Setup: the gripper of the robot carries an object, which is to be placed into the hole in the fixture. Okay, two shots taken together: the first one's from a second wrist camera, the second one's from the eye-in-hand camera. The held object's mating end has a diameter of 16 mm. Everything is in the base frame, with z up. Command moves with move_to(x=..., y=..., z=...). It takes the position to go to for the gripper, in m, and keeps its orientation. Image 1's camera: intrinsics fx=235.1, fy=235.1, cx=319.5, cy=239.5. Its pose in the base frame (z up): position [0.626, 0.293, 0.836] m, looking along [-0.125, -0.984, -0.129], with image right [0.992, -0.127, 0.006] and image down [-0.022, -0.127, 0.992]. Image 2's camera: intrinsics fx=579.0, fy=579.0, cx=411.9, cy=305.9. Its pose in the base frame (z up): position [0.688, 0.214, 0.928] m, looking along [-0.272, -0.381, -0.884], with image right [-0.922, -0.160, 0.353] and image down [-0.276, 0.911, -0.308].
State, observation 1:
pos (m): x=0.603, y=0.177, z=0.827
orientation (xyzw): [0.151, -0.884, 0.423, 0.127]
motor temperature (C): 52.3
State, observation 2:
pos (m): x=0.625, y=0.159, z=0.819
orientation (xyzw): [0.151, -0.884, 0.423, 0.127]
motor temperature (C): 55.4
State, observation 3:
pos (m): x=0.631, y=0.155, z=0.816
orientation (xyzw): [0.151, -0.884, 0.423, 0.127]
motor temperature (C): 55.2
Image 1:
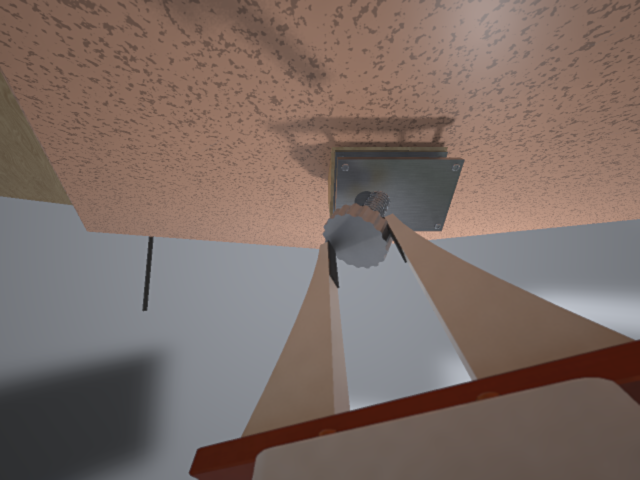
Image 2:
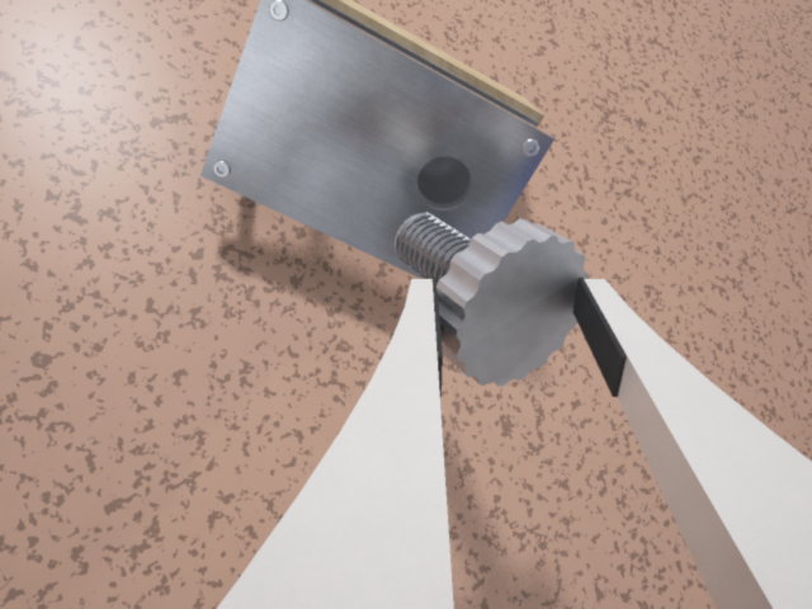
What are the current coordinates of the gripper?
x=0.631, y=0.155, z=0.816
